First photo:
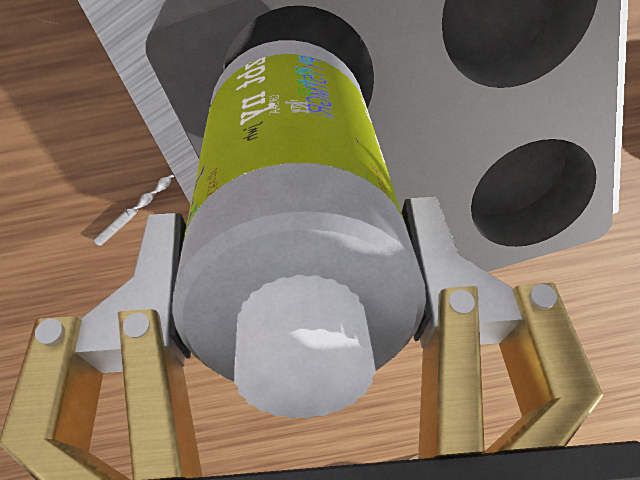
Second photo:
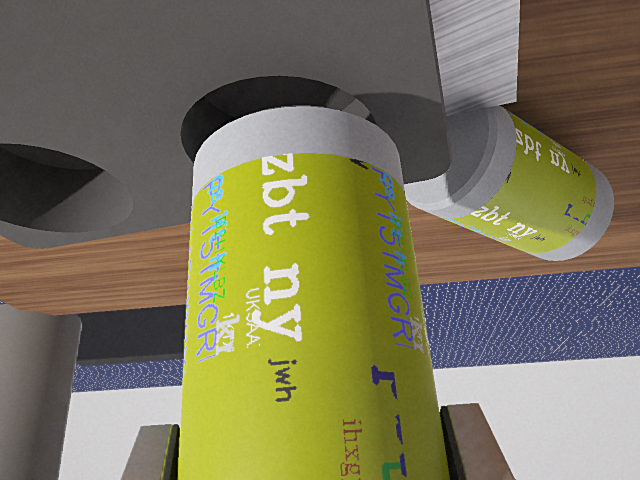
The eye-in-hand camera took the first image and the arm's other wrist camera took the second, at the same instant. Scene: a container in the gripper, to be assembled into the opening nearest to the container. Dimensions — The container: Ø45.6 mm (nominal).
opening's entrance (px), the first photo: (298, 86)
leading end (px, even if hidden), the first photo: (288, 114)
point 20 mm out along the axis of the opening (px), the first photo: (303, 112)
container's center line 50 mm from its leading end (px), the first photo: (294, 211)
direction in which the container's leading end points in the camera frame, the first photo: [-0.07, -0.62, 0.78]
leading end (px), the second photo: (297, 167)
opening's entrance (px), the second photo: (280, 144)
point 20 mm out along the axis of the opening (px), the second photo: (281, 217)
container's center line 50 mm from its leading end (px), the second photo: (309, 392)
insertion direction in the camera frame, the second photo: [-0.03, -0.90, 0.43]
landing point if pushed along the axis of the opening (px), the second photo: (296, 131)
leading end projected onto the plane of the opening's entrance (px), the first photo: (286, 101)

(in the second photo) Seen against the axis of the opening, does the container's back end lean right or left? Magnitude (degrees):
right, 1.6°

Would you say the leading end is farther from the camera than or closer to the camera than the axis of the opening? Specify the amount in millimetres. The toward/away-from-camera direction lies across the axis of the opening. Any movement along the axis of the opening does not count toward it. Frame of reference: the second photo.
closer, 5.1 mm

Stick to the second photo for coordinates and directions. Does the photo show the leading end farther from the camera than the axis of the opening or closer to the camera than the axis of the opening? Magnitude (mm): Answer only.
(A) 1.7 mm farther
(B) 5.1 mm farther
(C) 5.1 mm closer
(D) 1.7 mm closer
C

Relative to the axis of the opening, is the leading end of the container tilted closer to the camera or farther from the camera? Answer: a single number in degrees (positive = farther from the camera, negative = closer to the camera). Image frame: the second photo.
1.4

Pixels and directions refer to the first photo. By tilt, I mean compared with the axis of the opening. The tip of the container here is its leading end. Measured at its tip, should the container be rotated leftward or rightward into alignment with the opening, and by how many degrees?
Leftward, 1.8°

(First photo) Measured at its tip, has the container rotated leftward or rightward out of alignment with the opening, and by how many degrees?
Rightward, 1.8°
